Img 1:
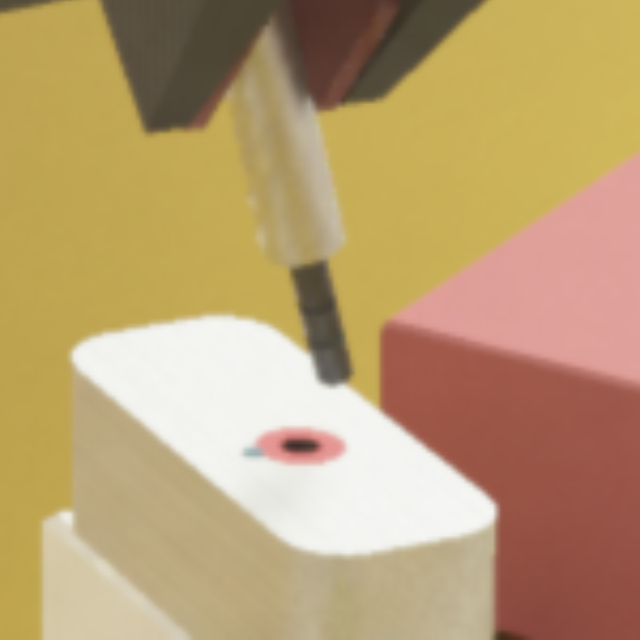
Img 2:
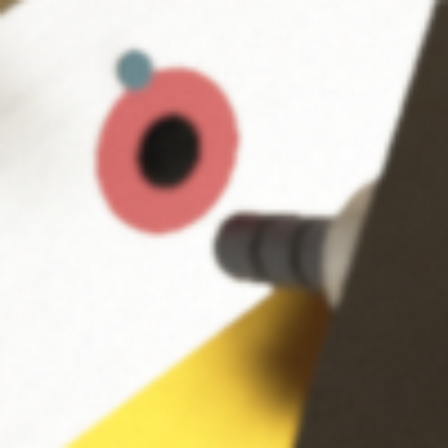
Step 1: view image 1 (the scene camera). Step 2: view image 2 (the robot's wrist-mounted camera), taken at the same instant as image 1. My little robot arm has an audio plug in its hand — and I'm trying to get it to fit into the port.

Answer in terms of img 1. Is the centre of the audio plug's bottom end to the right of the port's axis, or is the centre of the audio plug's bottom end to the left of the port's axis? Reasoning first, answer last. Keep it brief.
Tip at (335, 380), port at (300, 446)
Gap along the axis ≈ 6.6 mm
Pushed straight in, it lands at (334, 448)
Its miss has a component of 34.1 px right
Scale that way ≈ 11.31 px/mm
Offset = 34.1 / 11.31 = 3.0 mm
Final answer: Right
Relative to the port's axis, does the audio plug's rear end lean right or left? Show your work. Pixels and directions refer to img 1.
Tip at (335, 380)
30 mm back along its center line: (266, 86)
If it were straight, that would be at (341, 65)
The difference has a component of 74.6 px left
At about 11.51 px/mm, that's 74.6 / 11.51 = 6.5 mm
Its rear end leans asin(6.5 / 30) = 13° that way, so its tip points right
Final answer: Left
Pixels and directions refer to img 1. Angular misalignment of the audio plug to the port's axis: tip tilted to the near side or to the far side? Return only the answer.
Far side
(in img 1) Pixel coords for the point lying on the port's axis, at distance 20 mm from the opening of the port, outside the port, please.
(303, 238)
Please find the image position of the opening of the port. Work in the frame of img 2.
(168, 151)
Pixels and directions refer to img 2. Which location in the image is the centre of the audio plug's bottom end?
(238, 246)
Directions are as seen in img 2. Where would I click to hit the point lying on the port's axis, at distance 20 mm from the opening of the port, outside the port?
(432, 254)
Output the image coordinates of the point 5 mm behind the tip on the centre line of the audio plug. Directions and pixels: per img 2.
(292, 250)
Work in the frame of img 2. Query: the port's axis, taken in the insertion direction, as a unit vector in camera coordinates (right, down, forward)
[-0.61, -0.29, 0.74]
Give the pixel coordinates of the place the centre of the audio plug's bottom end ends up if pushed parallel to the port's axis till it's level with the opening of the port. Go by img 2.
(161, 213)
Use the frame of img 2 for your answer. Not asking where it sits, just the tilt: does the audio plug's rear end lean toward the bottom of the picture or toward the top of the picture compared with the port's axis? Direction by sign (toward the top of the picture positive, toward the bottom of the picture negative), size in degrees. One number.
9
